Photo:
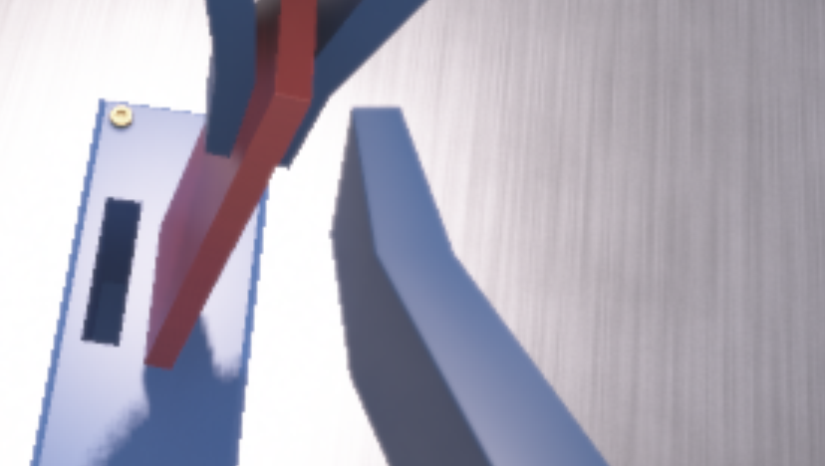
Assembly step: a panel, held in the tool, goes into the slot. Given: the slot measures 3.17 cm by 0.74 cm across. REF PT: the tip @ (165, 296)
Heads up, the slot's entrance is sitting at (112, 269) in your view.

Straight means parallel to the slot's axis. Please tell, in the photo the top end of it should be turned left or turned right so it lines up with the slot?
left
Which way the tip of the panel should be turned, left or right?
It should be turned to the right.
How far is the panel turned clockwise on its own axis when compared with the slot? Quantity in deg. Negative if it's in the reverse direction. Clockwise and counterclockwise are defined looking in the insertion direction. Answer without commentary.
-2
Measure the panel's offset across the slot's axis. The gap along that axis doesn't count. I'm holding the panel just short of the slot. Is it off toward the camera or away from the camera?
It's off toward the camera.
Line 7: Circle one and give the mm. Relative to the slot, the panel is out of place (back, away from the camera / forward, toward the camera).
Forward, toward the camera, 5.9 mm
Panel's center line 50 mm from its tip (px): (227, 164)
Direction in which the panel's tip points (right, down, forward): [-0.16, 0.55, 0.82]
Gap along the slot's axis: 2.1 mm
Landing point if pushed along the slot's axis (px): (164, 301)
